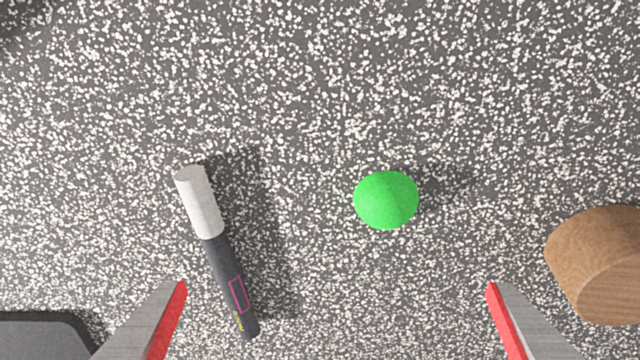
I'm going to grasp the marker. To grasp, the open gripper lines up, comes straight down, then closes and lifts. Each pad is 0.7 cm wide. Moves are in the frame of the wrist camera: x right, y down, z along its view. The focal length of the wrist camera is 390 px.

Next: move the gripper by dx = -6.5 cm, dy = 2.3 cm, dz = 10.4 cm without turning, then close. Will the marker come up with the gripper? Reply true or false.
false

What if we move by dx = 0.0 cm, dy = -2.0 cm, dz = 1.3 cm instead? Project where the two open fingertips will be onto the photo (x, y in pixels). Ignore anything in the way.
(198, 224) and (471, 224)

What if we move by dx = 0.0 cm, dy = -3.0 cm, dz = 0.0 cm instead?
(186, 201) and (486, 201)

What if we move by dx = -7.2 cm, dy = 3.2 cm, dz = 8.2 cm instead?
(108, 302) and (292, 304)

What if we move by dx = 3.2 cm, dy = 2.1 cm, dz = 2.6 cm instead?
(283, 319) and (536, 321)

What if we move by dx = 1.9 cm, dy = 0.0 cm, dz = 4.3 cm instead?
(258, 261) and (487, 261)
